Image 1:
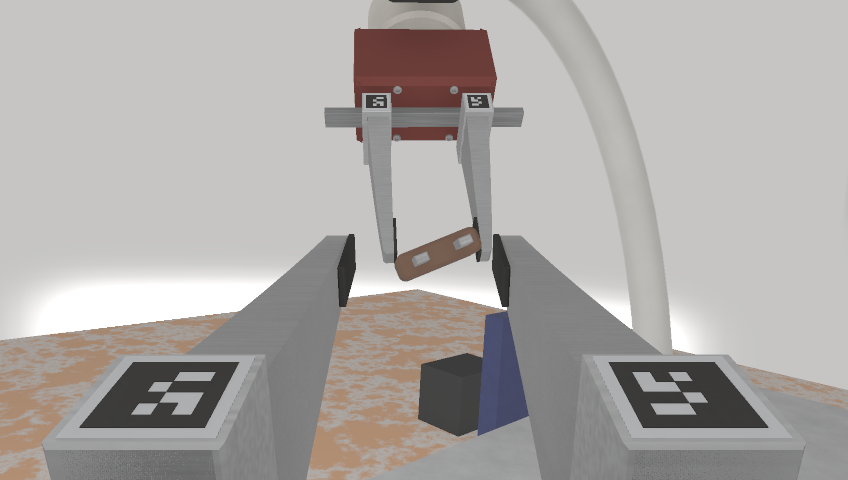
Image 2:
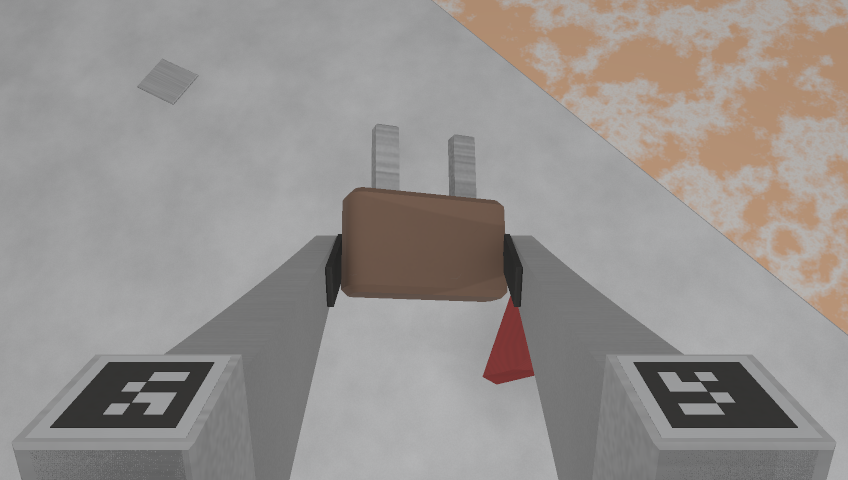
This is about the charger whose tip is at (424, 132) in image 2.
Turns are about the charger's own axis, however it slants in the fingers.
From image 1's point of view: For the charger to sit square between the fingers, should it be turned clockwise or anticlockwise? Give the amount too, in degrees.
Clockwise, 21°
